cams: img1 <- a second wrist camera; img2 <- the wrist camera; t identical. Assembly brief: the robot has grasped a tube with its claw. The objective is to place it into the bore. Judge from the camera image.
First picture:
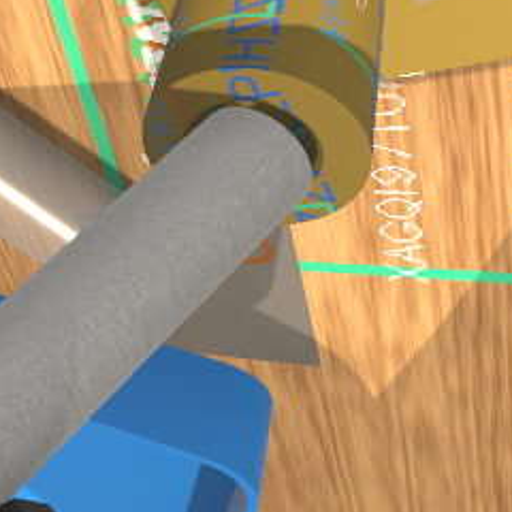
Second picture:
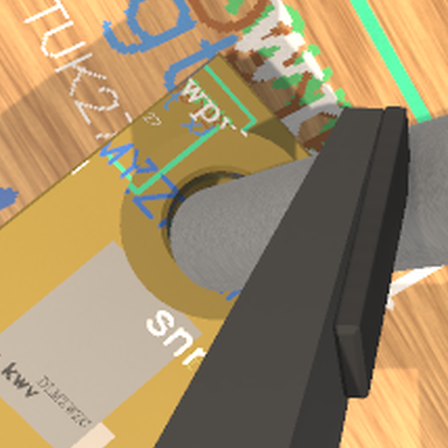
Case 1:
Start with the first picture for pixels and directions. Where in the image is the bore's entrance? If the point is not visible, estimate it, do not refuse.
[251, 150]
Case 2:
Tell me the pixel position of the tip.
[255, 156]
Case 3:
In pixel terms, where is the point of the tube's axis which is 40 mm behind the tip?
[65, 338]
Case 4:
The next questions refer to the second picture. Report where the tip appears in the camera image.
[222, 239]
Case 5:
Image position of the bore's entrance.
[223, 224]
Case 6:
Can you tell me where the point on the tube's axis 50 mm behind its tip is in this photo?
[409, 199]
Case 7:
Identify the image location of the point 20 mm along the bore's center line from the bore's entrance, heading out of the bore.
[223, 221]
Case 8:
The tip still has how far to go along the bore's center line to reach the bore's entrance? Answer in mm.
3.3 mm
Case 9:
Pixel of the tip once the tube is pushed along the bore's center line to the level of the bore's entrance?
[222, 239]
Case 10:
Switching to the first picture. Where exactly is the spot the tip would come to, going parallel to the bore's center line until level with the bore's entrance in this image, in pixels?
[258, 140]
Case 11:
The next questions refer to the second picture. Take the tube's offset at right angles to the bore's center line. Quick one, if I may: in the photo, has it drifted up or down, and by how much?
Down, 2.3 mm
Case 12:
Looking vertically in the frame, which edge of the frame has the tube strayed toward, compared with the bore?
The bottom edge
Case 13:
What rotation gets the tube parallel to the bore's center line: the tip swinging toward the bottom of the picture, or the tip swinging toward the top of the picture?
Up
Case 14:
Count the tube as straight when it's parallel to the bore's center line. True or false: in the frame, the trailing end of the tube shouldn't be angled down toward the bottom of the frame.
False
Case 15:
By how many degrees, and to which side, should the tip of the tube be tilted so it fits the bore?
23° to the right
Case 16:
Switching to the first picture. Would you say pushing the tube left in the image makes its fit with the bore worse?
No
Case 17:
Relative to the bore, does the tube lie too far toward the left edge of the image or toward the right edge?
It lies too far toward the right edge.
